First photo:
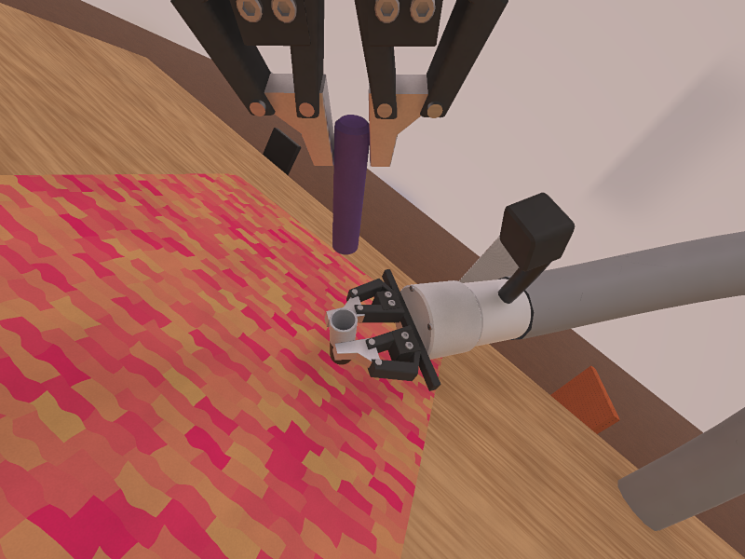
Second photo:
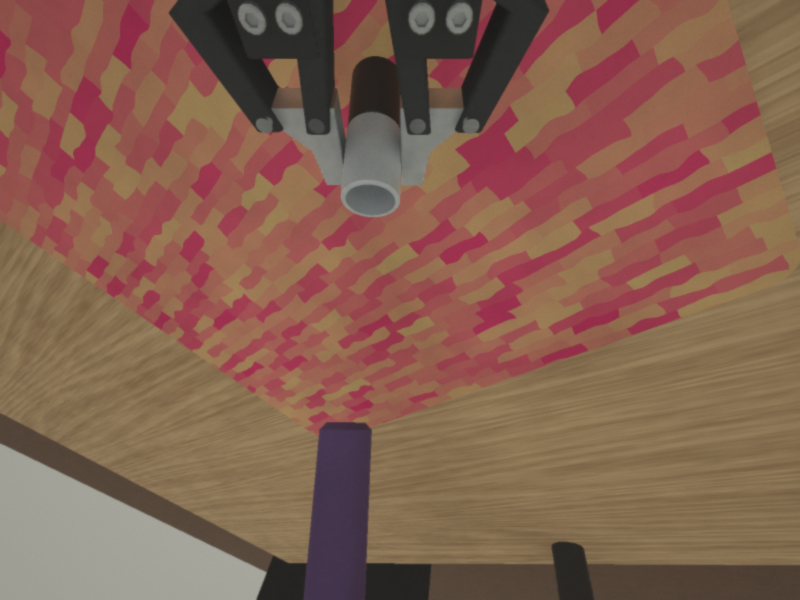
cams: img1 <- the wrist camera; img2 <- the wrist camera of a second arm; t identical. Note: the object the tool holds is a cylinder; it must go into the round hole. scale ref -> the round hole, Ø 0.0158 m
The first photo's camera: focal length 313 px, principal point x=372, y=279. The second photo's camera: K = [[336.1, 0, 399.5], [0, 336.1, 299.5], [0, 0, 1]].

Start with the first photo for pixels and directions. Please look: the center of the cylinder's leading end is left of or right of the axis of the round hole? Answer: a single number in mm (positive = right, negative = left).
-1
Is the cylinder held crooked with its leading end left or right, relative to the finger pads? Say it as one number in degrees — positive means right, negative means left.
-6.8
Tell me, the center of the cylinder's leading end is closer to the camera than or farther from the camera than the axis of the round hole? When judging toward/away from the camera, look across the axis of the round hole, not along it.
farther
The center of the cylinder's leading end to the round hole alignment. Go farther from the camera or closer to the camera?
closer
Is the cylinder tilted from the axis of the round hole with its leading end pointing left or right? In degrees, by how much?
0.8° left
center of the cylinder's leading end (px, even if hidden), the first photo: x=345, y=247
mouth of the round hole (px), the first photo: x=343, y=319
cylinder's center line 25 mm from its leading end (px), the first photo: x=347, y=208
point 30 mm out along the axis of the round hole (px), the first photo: x=344, y=293
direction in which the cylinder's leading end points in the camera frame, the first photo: [-0.11, 0.61, 0.78]
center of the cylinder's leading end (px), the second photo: x=346, y=422
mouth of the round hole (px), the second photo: x=370, y=200
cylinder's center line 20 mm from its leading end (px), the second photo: x=340, y=514
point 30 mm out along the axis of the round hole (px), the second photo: x=365, y=289
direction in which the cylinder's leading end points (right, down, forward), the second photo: [0.01, -0.94, 0.35]
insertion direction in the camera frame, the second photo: [0.02, -0.94, 0.34]
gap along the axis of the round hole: 66 mm
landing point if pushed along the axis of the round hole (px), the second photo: x=361, y=201
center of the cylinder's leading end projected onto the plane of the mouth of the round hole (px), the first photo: x=342, y=316
